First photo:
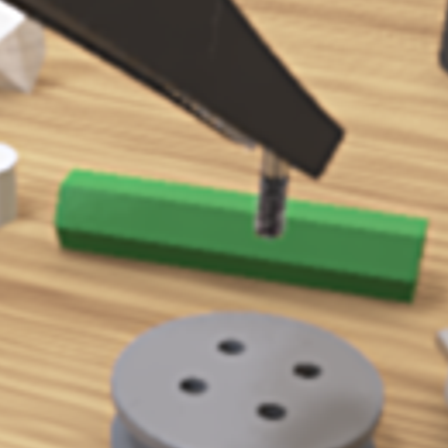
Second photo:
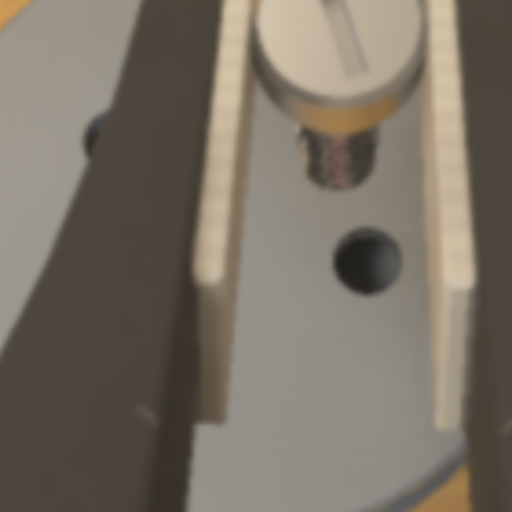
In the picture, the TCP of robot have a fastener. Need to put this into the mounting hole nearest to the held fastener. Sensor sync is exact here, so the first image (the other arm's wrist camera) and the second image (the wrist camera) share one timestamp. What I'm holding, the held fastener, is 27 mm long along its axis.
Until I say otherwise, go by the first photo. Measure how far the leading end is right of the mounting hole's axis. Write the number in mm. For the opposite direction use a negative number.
-4
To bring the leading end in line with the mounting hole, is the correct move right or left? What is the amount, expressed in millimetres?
Right, 4 mm
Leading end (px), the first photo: (268, 232)
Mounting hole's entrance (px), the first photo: (271, 411)
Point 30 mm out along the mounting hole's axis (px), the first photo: (285, 291)
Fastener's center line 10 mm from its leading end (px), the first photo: (273, 185)
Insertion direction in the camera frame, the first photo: [0.00, 0.78, 0.62]
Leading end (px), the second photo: (338, 156)
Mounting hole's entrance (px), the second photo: (367, 261)
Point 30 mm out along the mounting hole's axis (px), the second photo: (374, 167)
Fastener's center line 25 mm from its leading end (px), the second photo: (339, 34)
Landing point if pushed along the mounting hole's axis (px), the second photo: (335, 294)
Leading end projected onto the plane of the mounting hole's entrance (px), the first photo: (251, 410)
